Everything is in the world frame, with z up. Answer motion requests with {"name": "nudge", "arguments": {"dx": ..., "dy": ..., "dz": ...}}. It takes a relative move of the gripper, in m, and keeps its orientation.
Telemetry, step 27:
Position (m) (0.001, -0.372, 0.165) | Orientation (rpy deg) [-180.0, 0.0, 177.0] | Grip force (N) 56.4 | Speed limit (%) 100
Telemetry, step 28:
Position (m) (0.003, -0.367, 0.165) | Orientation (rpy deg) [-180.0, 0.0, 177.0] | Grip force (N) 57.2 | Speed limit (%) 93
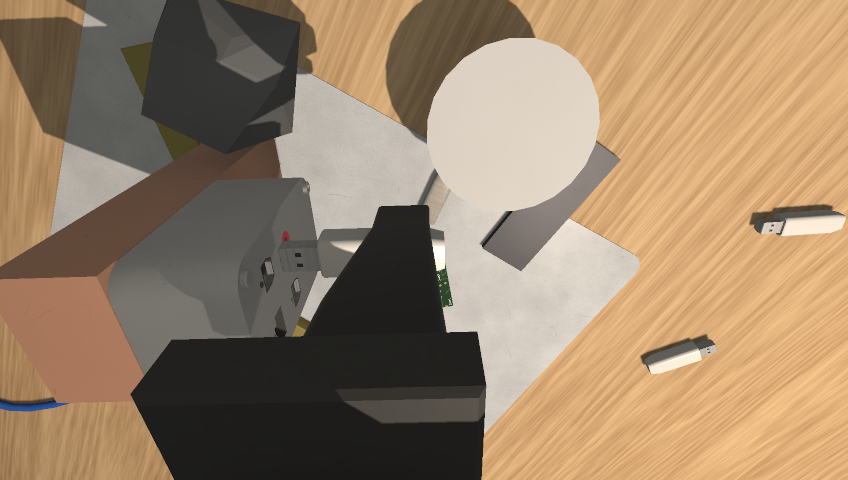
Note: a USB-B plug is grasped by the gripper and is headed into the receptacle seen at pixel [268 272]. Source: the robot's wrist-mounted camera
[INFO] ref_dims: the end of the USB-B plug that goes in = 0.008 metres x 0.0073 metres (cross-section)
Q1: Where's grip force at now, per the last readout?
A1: 57.2 N

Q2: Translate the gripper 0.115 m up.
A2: {"name": "nudge", "arguments": {"dx": 0.000, "dy": 0.000, "dz": 0.115}}
